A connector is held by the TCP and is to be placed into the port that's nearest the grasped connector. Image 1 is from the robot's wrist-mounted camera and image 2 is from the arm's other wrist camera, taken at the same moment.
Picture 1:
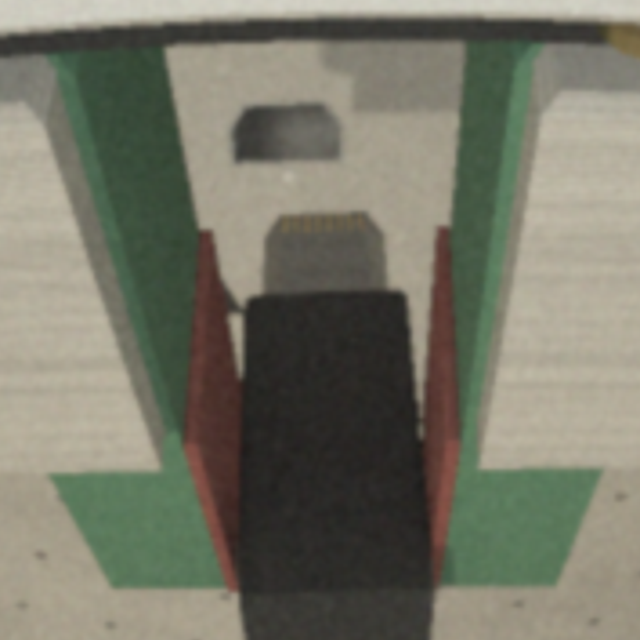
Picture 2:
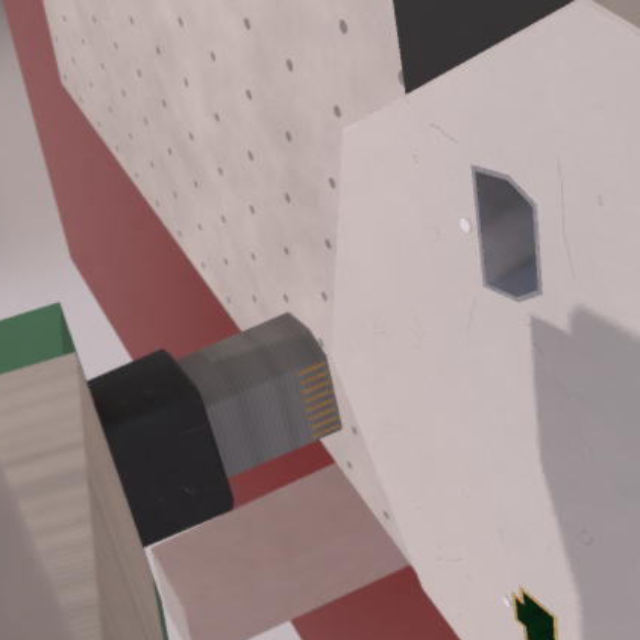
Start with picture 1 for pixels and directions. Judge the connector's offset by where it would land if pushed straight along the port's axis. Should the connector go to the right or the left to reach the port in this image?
The left
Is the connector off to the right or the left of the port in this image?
The right
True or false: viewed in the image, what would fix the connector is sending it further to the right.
False
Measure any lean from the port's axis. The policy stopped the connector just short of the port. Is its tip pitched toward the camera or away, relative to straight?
Its tip is pitched toward the camera.
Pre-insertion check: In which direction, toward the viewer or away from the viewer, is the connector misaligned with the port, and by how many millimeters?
Toward the viewer, 3 mm
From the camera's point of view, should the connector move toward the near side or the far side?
Toward the far side.
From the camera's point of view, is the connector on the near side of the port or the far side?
The near side.
